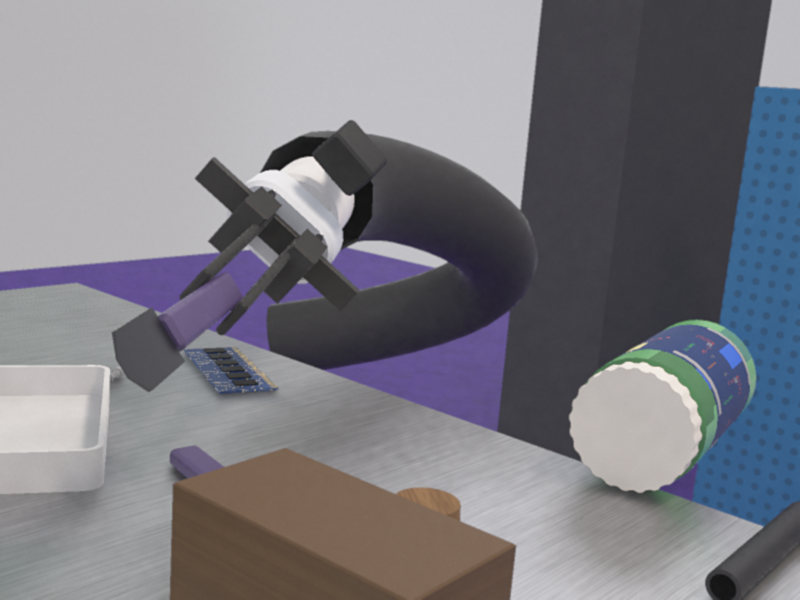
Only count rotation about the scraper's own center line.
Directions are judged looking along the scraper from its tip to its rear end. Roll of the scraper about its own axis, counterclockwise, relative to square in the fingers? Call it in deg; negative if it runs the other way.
-18
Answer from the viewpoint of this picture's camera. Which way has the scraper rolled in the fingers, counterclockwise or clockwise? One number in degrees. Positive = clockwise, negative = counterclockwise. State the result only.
18
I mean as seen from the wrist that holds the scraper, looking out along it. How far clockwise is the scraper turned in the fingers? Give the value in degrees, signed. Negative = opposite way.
-18
